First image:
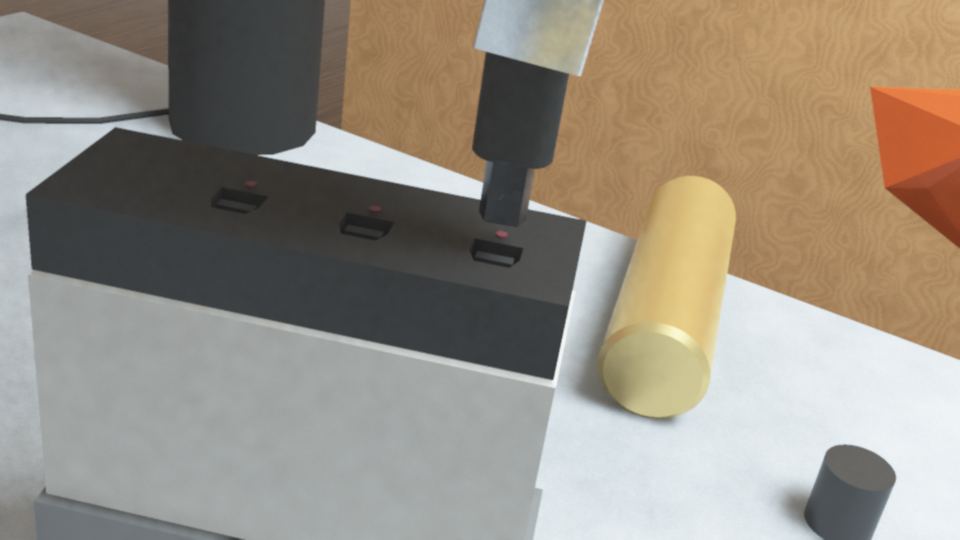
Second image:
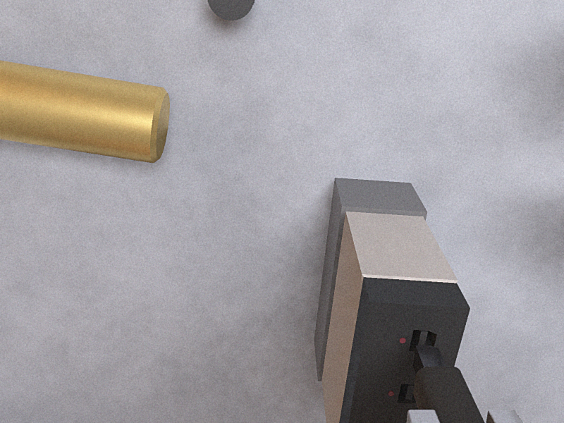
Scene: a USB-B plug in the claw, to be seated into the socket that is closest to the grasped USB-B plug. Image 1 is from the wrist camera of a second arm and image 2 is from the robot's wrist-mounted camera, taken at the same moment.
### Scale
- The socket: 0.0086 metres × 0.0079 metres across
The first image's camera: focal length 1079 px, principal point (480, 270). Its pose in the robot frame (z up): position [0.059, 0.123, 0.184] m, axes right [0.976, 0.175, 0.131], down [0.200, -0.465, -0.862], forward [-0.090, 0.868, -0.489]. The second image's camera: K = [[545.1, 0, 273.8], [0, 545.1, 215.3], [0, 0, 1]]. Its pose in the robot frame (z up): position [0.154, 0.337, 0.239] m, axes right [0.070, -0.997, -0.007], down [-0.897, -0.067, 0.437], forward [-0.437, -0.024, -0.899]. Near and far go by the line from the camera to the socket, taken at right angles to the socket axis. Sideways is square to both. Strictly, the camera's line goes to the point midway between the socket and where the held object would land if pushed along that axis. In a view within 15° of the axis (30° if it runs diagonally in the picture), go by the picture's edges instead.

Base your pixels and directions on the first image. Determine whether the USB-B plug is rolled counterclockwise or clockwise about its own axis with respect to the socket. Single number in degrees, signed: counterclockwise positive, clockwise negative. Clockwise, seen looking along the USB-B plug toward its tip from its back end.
4
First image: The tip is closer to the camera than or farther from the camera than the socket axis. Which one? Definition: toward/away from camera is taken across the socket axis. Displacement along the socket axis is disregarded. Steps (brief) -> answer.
The first image: tip at (502, 214), socket at (495, 253)
The second image: tip at (425, 355), socket at (423, 341)
Let g be the gap along the axis, d the offset away from the first image's camera, and s the offset to the right in the first image
s ≈ 0.2 mm
In the first image it looks 6.5 mm out along the axis: 0.88 g + 0.47 d = 6.5
In the second image it looks -0.8 mm across the axis (right is positive): -0.93 d + 0.37 s = -0.8
Solving: g = 6.9 mm, d = 0.9 mm
Answer: farther
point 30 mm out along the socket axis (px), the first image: (522, 84)
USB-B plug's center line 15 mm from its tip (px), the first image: (516, 132)
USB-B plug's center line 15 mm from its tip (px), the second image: (439, 389)
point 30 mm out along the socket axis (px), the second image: (449, 411)
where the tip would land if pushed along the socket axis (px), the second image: (420, 340)
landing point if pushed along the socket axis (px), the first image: (496, 251)
